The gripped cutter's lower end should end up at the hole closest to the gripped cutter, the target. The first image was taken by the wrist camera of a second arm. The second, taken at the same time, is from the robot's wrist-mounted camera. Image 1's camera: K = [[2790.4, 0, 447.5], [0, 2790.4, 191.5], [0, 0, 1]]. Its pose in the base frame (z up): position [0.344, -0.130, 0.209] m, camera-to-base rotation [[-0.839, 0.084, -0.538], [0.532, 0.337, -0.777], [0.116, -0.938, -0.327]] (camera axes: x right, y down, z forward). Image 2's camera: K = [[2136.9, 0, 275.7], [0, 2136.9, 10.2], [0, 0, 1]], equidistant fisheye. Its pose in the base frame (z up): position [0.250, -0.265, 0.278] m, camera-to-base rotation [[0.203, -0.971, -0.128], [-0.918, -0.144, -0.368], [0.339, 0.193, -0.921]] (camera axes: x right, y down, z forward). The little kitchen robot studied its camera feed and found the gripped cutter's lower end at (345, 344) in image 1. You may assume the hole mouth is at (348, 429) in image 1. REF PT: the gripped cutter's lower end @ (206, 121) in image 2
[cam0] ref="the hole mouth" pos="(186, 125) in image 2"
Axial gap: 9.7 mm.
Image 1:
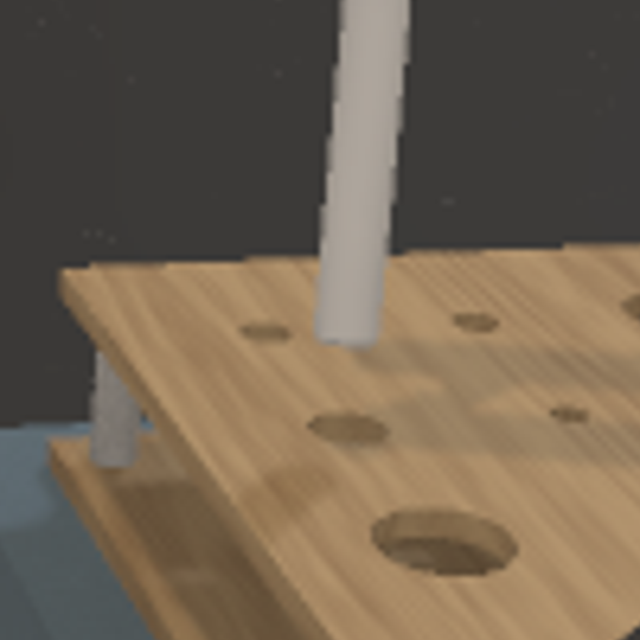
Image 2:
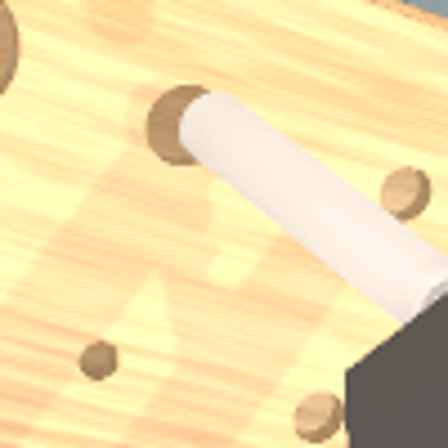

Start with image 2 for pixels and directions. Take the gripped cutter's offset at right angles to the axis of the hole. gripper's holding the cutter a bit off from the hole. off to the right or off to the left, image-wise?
to the left

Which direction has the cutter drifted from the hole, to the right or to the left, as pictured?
It has drifted to the left.

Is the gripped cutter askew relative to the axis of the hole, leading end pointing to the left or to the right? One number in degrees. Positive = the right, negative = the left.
-11.6

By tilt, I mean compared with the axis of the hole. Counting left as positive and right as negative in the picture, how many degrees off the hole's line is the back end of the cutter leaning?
-11.6°

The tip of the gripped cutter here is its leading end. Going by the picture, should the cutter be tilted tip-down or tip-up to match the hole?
tip-down

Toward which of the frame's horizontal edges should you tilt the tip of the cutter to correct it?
Toward the bottom edge

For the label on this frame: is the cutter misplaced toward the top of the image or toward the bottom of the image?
Top

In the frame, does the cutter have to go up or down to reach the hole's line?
It has to go down in the frame.
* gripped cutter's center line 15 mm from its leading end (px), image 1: (360, 180)
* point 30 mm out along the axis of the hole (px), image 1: (383, 125)
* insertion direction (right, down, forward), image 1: [-0.12, 0.94, 0.33]
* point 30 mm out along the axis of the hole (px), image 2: (304, 220)
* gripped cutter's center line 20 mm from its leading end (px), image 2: (333, 220)
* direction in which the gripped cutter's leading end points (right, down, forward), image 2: [-0.52, -0.34, 0.79]
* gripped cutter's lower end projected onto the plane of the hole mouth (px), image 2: (173, 95)
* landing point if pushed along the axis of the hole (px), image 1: (334, 440)
